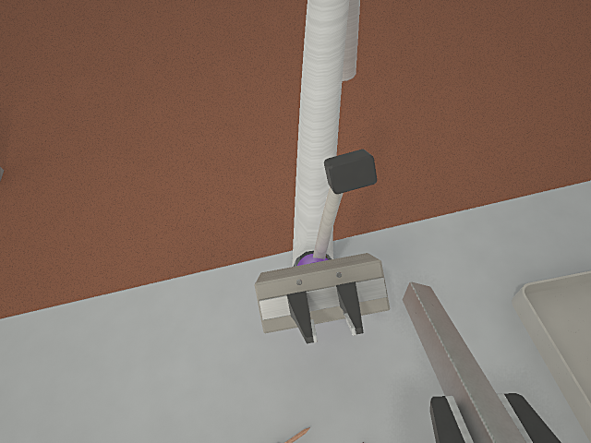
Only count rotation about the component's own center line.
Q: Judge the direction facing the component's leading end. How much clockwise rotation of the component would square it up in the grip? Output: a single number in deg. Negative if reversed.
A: 19

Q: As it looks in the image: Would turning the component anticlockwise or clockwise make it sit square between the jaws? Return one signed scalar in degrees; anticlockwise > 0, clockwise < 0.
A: 19
